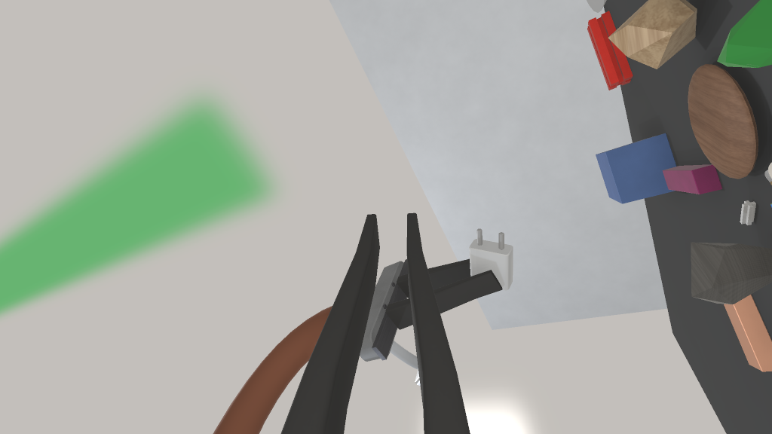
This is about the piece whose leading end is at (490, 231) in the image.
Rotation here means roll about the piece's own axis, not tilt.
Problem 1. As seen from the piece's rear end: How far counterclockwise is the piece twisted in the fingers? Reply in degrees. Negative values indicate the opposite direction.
17

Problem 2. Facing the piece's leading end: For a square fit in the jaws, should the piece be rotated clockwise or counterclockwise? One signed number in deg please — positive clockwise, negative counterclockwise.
-17

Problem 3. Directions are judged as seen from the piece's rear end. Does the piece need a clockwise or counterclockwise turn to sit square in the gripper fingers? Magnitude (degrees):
clockwise, 17°
